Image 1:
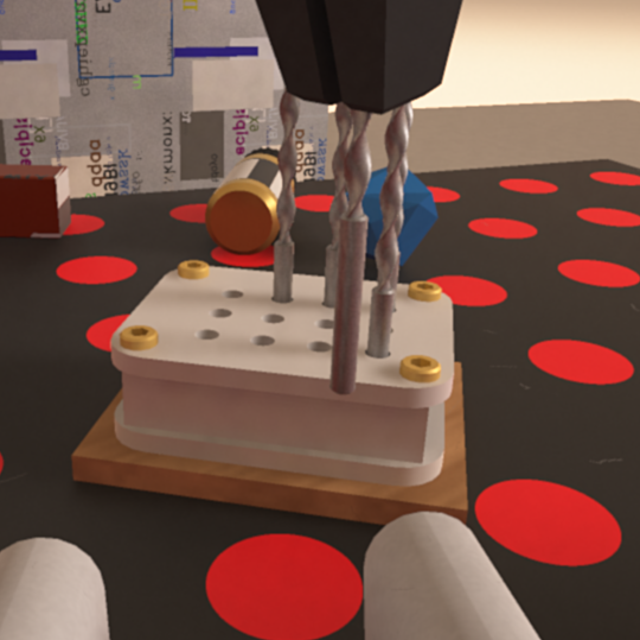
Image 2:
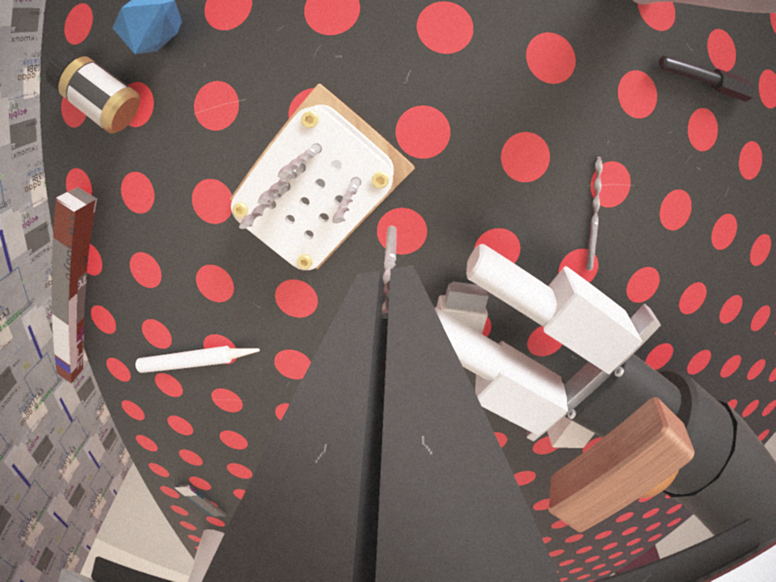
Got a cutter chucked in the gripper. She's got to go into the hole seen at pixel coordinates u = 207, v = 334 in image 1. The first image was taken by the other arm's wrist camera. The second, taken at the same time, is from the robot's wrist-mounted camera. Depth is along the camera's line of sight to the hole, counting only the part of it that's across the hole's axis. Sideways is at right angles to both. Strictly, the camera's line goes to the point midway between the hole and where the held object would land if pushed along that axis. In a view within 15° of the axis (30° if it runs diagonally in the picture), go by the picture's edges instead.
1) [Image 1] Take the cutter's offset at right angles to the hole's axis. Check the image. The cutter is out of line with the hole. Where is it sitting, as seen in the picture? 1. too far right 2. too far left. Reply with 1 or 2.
1
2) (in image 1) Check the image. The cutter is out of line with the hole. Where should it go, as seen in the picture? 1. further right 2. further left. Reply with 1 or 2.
2
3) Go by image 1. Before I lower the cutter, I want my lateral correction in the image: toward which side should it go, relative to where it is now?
The left.
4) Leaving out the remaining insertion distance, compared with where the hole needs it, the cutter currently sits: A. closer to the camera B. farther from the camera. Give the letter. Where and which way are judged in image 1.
A
